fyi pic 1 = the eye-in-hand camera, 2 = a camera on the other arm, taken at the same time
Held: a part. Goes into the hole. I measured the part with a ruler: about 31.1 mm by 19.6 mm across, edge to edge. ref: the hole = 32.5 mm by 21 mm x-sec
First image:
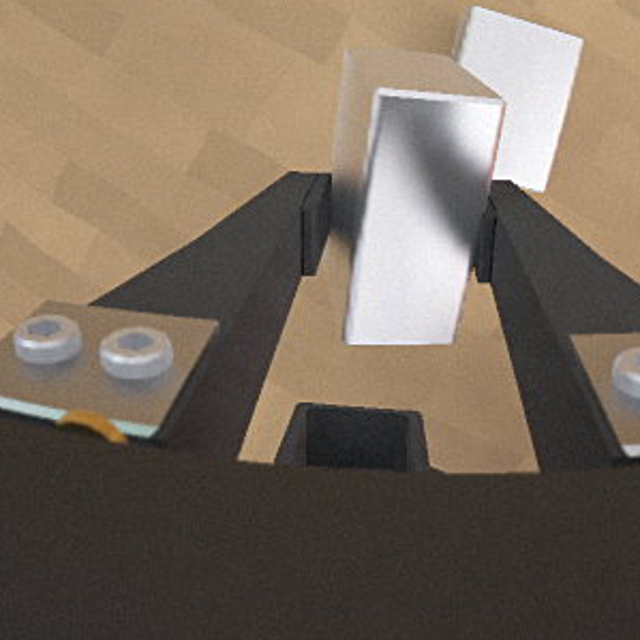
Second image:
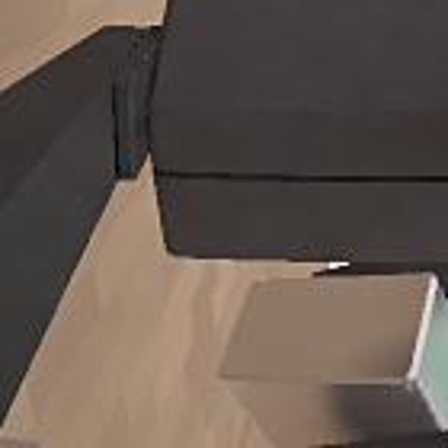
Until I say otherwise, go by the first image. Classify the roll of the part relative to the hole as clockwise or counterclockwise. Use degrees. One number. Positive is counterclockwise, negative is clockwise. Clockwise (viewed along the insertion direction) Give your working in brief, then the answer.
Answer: Across its leading end, its midline runs from (332, 295) to (431, 296)
Matched to the hole, that would run from (332, 289) to (432, 303)
So it's rolled about 14° counterclockwise
=> +14

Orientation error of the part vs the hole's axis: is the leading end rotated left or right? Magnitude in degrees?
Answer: Left, 4°

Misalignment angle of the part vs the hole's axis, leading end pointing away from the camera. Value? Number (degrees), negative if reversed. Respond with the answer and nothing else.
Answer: +21

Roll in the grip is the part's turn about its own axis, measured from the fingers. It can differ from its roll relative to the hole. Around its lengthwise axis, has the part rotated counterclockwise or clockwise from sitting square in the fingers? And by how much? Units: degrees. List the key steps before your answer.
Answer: Across its leading end, its midline runs from (332, 295) to (431, 296)
Square in the fingers, that would run from (332, 289) to (432, 303)
So it's rolled about 13° counterclockwise
=> Counterclockwise, 13°
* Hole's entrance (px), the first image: (355, 440)
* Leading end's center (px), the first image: (382, 296)
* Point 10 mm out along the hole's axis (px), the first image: (358, 391)
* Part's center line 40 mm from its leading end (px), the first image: (417, 78)
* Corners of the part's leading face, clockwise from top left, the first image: (323, 255), (412, 257), (453, 344), (344, 345)
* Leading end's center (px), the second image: (324, 325)
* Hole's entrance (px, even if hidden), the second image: (326, 181)
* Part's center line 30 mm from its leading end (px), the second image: (388, 427)
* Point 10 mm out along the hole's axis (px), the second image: (325, 230)
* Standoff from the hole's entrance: 28.3 mm
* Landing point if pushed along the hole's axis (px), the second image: (326, 199)
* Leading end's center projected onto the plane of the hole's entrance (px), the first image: (372, 441)

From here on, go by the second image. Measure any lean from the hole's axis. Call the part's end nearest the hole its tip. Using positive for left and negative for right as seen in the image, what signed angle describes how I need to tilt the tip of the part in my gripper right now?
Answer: -21°

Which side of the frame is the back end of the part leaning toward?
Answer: Right
